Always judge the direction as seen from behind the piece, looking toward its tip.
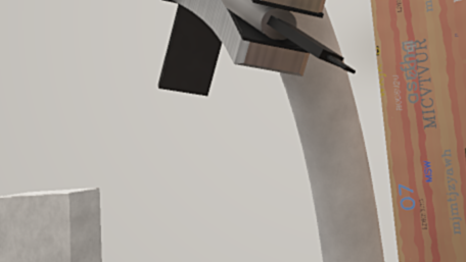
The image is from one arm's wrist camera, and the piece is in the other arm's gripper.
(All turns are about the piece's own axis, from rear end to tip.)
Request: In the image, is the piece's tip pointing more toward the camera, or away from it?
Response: toward
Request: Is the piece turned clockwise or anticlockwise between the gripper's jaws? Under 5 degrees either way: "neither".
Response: anticlockwise
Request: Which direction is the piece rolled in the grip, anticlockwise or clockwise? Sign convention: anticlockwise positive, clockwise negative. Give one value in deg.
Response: 15
